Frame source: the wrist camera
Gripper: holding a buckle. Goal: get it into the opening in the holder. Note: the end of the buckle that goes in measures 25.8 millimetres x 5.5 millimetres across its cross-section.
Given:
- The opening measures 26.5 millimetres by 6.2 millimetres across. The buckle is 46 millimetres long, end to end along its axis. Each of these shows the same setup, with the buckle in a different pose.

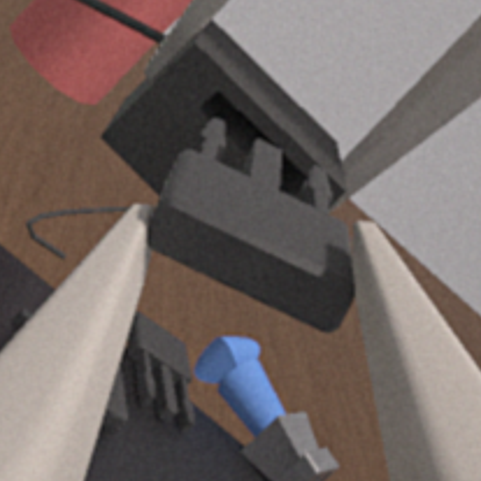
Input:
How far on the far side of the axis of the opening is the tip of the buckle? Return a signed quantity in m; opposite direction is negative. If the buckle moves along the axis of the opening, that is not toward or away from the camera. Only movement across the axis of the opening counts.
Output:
-0.002
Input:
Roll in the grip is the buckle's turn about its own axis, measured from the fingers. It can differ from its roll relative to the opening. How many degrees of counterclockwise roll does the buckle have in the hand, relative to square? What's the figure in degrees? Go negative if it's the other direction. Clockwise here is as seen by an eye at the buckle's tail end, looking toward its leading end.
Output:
-21.4
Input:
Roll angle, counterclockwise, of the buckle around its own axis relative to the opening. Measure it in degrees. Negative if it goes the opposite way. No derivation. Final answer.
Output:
20.2

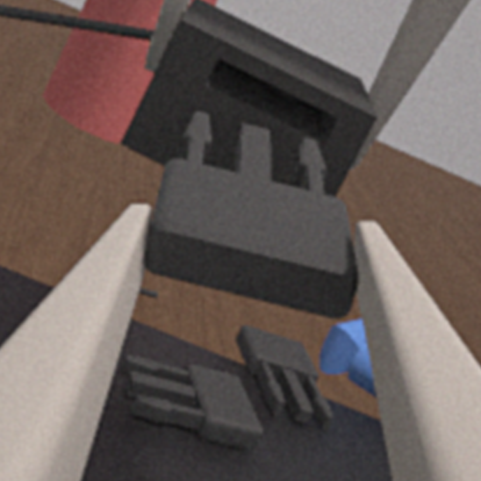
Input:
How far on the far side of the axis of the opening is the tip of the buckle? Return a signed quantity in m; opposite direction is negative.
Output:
0.005
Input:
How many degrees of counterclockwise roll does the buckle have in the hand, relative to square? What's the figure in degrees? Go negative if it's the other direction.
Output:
-11.0
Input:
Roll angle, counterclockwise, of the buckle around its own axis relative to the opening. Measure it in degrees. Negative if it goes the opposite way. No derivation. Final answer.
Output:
12.4

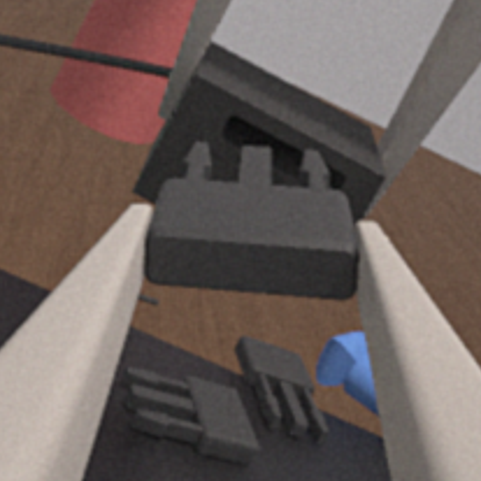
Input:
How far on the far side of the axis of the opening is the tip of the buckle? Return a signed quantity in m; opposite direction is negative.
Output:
-0.003
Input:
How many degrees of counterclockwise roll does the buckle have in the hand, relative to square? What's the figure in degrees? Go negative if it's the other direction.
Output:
0.0
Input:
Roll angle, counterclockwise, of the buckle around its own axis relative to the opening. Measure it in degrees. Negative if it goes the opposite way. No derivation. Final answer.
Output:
25.3
